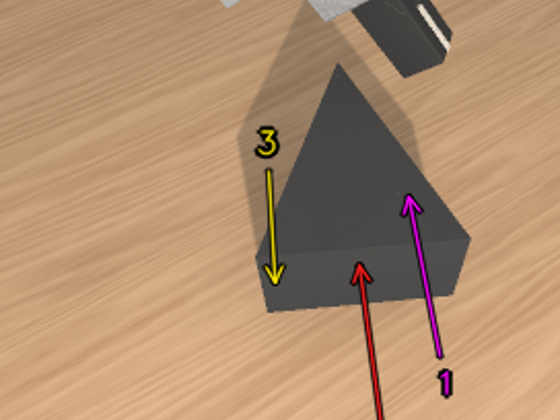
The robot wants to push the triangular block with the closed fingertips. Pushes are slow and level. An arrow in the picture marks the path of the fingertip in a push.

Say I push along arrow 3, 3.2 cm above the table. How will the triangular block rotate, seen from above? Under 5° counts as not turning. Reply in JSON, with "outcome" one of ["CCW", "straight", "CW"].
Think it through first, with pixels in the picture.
The push goes from (268, 170) to (275, 282).
In the picture, it goes mostly down.
The center of mass is at (353, 210). Projected to the push's height, it's at (354, 188).
The push's line passes left of the center of mass.
Pushing down, left of the center of mass, turns it counterclockwise.
Answer: {"outcome": "CCW"}
